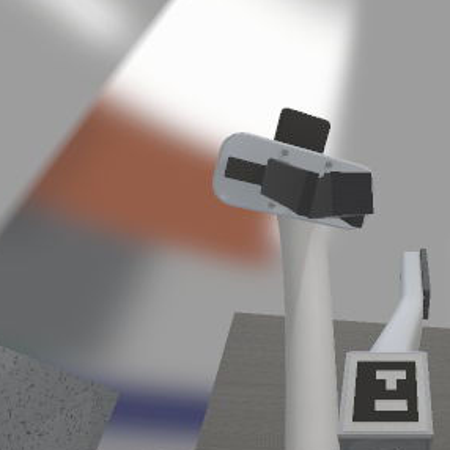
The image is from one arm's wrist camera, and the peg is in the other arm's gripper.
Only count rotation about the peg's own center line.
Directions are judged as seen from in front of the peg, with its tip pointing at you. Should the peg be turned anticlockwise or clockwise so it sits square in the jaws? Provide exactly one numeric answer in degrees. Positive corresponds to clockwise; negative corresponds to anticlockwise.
14
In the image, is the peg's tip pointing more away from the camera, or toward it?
toward
